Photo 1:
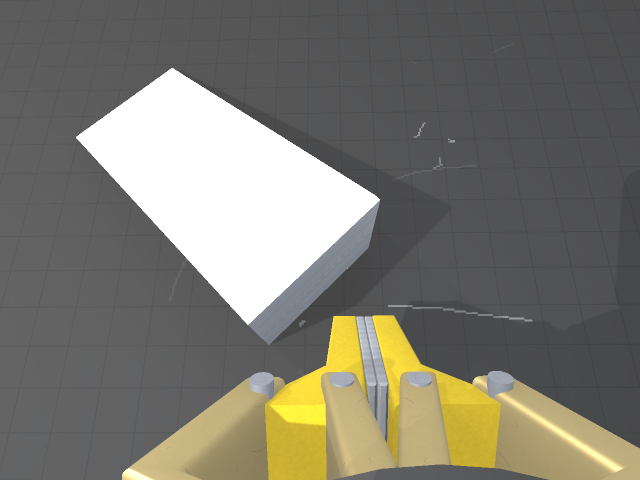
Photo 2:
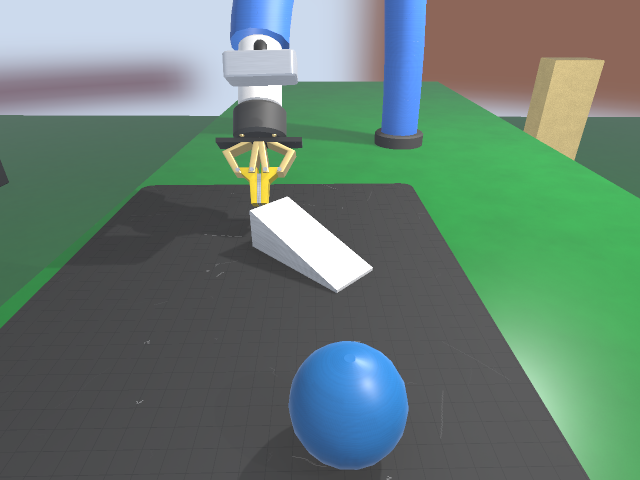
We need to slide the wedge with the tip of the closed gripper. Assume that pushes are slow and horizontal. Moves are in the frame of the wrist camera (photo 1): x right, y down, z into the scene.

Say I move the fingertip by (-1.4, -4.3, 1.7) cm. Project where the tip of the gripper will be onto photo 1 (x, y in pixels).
(313, 195)

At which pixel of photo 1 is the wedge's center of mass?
(236, 203)

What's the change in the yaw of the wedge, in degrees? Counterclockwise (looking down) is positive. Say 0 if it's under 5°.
18
